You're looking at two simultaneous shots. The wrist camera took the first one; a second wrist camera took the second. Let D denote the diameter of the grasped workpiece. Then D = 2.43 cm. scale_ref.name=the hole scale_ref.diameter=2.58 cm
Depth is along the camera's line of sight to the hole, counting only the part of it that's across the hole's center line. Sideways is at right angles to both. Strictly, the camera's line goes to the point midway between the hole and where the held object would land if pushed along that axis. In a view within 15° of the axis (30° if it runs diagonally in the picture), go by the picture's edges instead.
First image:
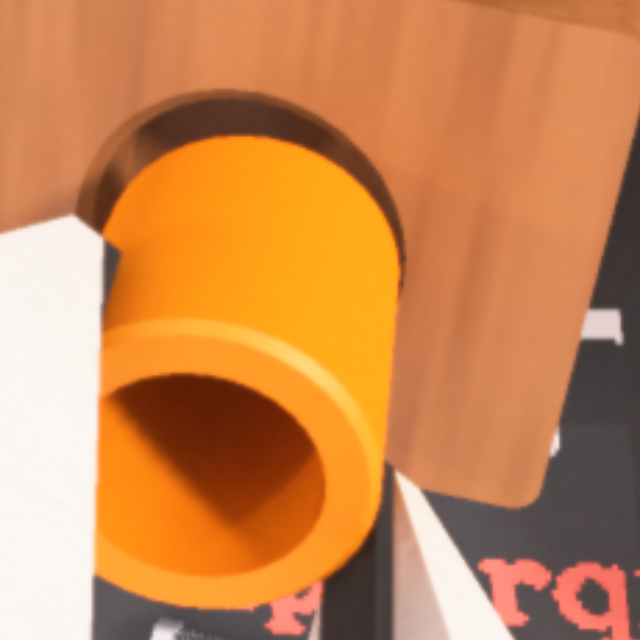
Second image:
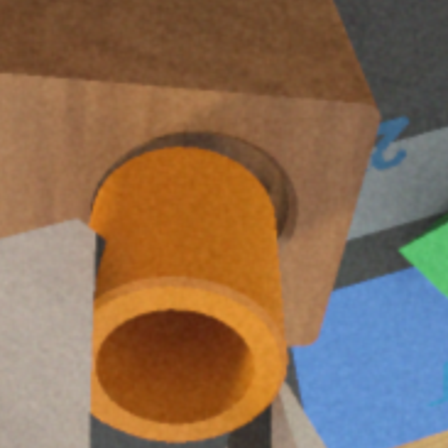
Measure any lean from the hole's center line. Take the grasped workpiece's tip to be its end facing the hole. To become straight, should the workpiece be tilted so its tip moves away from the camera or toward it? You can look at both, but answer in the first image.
It should be tilted so its tip moves away from the camera.

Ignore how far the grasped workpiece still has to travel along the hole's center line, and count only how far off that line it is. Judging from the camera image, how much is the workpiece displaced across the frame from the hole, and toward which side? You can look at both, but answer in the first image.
1.7 mm toward the right

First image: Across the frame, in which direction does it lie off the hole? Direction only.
right

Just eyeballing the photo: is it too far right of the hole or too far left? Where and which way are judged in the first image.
It's too far right.

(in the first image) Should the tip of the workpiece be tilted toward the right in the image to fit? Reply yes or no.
yes

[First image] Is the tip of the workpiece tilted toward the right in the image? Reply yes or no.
no

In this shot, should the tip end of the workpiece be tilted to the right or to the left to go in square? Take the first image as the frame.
It should be tilted to the right.
